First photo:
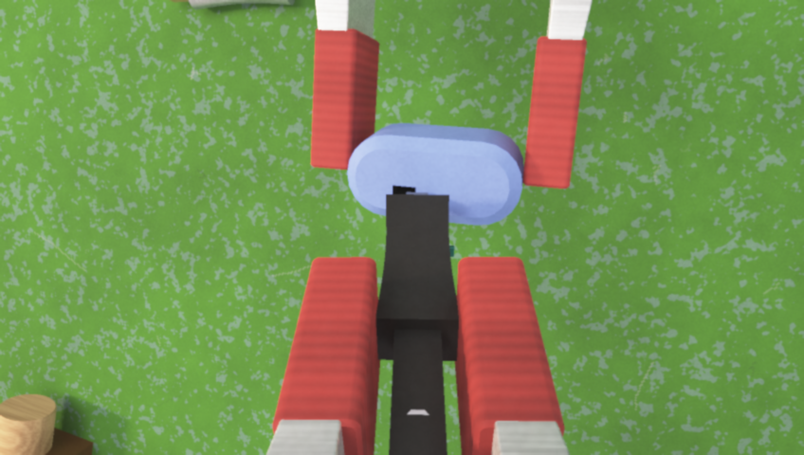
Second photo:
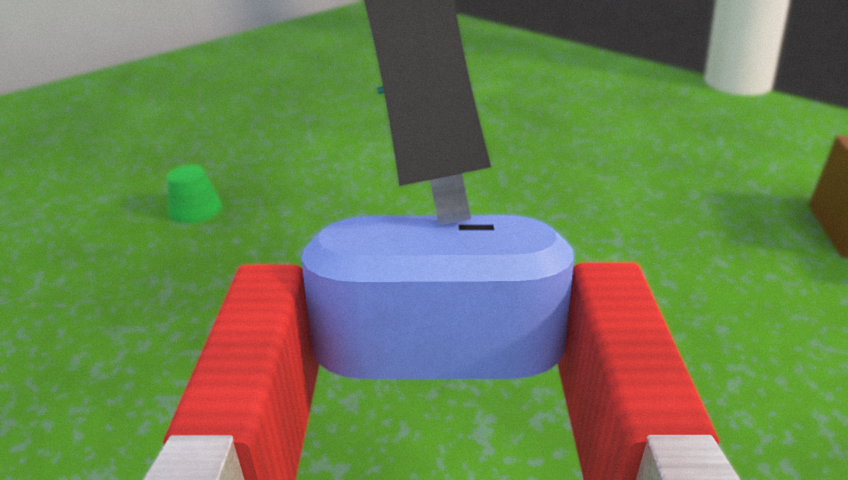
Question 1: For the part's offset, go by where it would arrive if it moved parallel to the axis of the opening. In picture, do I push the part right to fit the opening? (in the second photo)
Yes
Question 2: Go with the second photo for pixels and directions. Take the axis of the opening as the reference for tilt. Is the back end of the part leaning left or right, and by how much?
Left, 12.0°
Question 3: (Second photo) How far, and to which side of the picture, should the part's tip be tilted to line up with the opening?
12.0° to the left
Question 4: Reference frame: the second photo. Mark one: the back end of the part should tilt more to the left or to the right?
right
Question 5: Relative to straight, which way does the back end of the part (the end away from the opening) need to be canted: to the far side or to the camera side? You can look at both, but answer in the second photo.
Camera side
